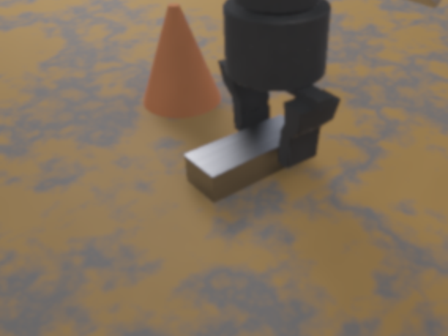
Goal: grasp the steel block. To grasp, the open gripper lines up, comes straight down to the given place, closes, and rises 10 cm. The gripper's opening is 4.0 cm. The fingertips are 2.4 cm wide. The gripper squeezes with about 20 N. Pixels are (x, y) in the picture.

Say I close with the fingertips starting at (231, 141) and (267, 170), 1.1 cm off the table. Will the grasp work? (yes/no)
yes
